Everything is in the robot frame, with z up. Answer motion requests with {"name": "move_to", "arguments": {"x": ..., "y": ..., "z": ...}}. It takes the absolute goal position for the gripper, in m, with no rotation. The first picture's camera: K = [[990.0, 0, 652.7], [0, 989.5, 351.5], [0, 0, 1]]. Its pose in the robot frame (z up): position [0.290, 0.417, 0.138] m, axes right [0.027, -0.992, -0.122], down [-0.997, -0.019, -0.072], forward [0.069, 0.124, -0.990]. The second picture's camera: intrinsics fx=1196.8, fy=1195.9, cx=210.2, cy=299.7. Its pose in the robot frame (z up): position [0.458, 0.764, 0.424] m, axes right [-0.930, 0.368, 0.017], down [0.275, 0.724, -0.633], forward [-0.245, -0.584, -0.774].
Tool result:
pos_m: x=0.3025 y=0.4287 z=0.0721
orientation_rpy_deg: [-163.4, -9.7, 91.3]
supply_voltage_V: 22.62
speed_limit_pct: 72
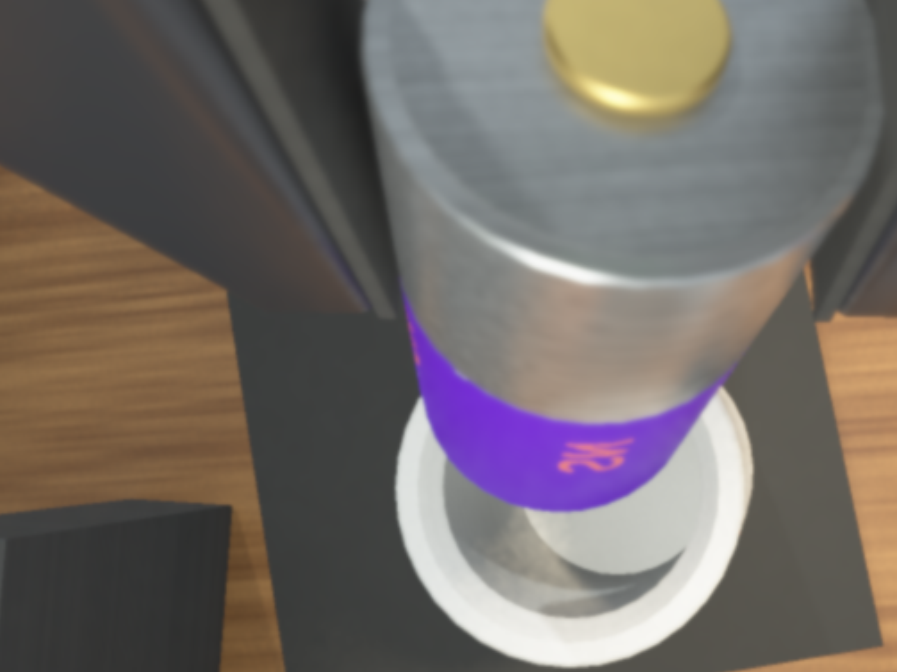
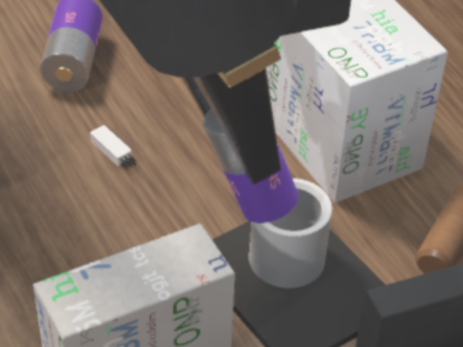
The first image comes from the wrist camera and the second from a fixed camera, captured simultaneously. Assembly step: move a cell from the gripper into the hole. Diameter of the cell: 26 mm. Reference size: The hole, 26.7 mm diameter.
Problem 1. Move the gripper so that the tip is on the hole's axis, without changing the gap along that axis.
{"name": "move_to", "arguments": {"x": 0.2920, "y": 0.4289, "z": 0.0721}}

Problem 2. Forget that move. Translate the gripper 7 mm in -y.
{"name": "move_to", "arguments": {"x": 0.3025, "y": 0.4217, "z": 0.0721}}

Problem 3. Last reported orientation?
[-163.4, -9.7, 91.3]
